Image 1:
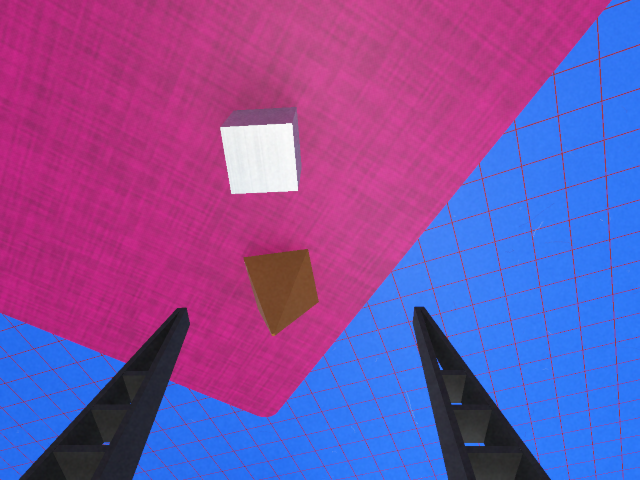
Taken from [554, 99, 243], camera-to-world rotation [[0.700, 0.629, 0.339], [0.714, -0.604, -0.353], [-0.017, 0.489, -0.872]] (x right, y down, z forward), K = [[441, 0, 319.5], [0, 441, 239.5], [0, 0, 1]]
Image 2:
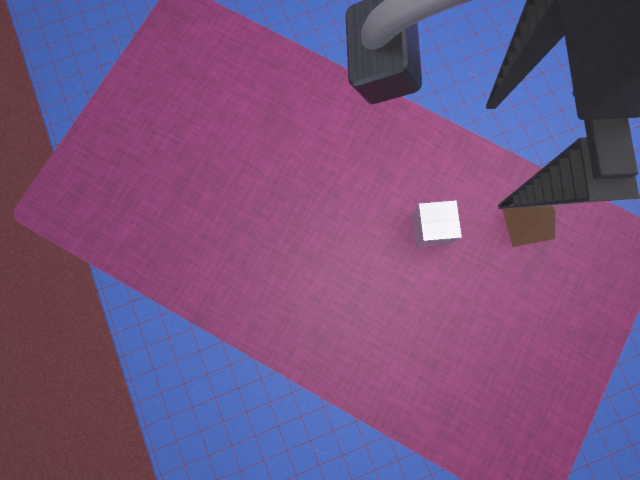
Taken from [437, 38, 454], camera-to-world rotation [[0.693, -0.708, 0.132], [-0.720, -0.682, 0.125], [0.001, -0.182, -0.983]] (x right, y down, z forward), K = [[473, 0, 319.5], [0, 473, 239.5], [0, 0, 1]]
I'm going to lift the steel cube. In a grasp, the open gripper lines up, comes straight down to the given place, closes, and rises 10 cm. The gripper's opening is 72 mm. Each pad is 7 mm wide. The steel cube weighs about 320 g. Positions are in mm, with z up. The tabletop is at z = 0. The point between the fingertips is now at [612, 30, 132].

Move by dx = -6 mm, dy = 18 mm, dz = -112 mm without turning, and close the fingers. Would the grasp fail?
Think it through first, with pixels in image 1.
Open fingertips: [258, 154] and [396, 152]
Their height above the table: 20 mm
Way in: a finger hits the steel cube at [253, 156].
Answer: Yes.

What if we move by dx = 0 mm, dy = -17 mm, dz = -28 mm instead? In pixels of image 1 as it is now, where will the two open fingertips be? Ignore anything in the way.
[182, 292] and [366, 291]

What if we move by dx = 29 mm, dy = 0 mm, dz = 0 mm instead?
[255, 363] and [466, 363]
